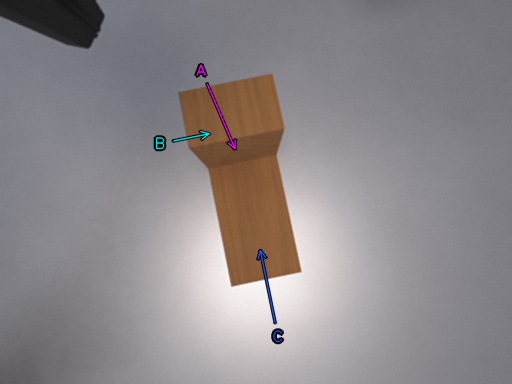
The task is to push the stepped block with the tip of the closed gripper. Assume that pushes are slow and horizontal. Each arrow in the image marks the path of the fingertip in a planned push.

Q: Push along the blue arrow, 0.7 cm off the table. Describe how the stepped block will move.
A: It slides along with almost no turn.
